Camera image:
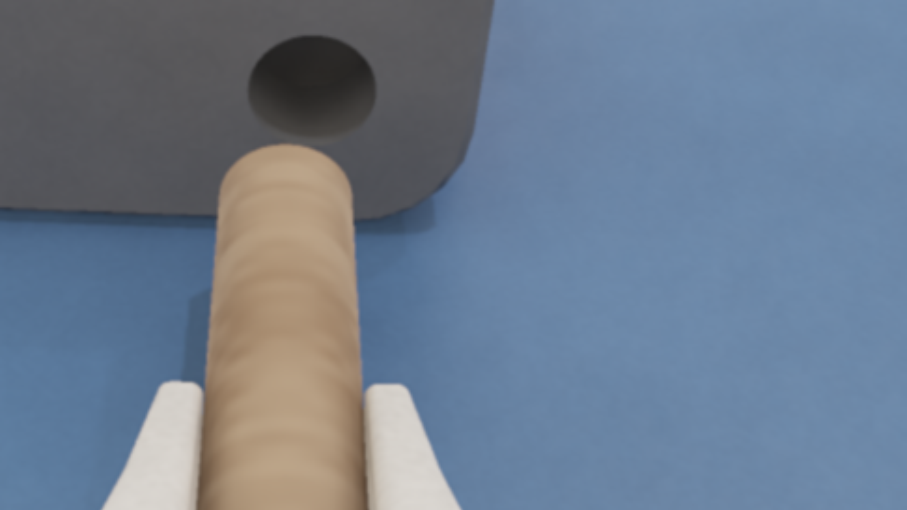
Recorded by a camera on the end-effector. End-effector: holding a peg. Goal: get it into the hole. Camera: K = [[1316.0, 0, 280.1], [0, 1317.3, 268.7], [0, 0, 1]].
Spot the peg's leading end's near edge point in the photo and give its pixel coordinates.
(285, 149)
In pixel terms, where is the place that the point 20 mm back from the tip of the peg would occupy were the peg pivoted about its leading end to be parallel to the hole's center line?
(283, 368)
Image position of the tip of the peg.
(285, 190)
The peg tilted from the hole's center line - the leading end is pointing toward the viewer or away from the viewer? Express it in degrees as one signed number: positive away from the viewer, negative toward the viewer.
0
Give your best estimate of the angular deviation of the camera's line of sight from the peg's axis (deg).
36
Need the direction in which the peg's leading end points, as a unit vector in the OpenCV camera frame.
[0.01, -0.63, 0.78]
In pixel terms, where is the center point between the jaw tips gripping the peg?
(283, 424)
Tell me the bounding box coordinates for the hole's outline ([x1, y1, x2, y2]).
[248, 35, 376, 146]
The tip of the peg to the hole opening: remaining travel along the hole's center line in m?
0.009 m
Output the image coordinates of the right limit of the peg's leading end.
(333, 189)
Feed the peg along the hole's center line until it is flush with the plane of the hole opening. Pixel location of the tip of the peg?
(286, 123)
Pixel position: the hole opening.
(312, 92)
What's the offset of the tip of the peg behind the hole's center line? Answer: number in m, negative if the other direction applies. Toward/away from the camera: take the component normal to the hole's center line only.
+0.003
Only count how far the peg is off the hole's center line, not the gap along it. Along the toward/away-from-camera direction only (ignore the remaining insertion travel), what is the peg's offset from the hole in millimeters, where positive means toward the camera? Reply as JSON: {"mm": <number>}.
{"mm": -3}
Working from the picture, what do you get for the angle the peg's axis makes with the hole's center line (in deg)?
0
